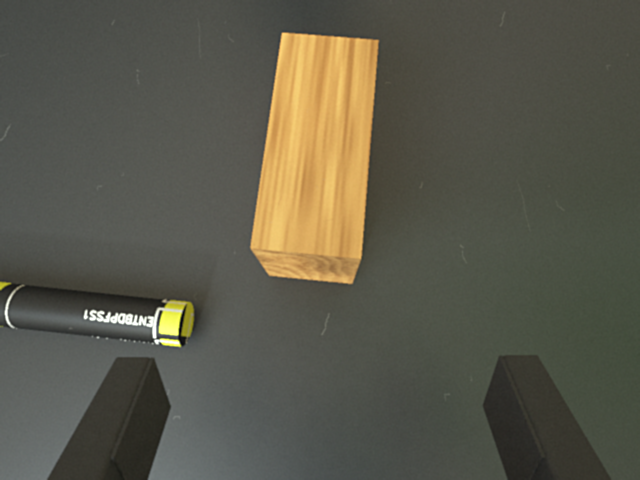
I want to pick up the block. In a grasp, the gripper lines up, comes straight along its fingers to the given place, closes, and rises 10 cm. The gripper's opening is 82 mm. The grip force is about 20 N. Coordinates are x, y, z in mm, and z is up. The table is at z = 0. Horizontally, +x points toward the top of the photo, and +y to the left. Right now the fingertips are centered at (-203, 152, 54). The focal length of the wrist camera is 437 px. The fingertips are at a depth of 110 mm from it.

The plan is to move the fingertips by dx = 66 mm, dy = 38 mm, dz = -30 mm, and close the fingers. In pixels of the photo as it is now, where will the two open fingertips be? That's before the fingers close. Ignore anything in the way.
(105, 183) and (334, 181)

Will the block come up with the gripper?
No

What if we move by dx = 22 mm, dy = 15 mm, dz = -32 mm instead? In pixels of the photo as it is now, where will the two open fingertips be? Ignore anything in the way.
(159, 309) and (402, 308)

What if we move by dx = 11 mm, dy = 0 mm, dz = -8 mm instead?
(177, 338) and (475, 336)

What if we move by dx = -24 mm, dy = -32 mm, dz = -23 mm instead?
(295, 464) and (582, 464)

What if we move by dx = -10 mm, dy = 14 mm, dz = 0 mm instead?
(104, 424) and (437, 423)

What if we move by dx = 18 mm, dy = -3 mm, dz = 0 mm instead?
(181, 311) and (495, 309)

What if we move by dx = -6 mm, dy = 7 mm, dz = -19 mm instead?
(161, 399) and (443, 398)
